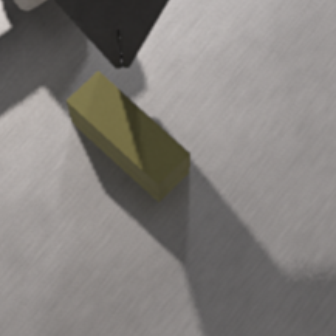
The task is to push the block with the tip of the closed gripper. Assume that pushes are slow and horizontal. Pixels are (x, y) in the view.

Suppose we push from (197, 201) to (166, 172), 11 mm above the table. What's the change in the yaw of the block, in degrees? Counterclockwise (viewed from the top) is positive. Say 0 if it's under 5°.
0
